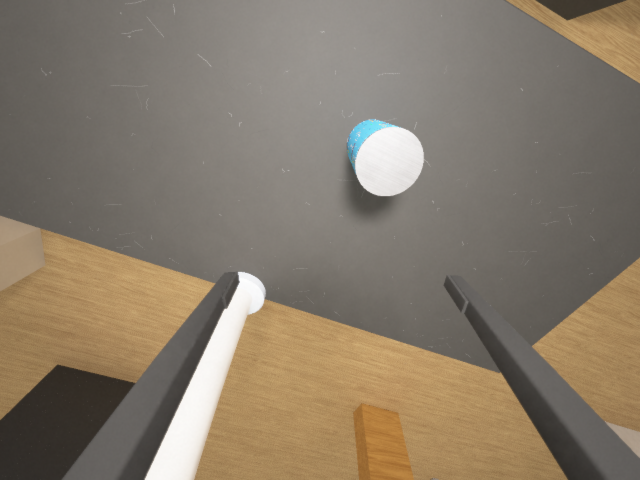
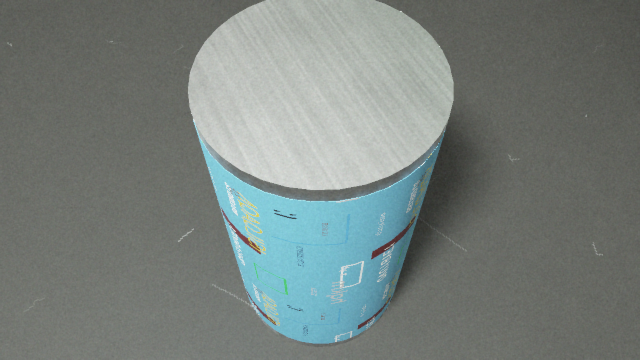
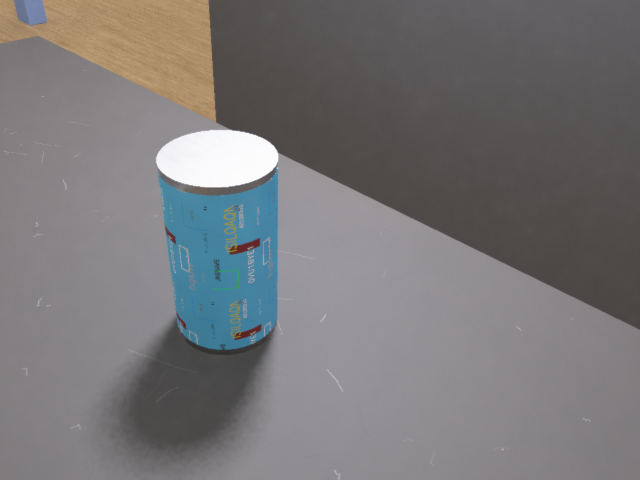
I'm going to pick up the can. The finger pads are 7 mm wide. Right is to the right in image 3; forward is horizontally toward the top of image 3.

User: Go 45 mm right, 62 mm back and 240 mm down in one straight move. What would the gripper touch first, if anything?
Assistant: Nothing
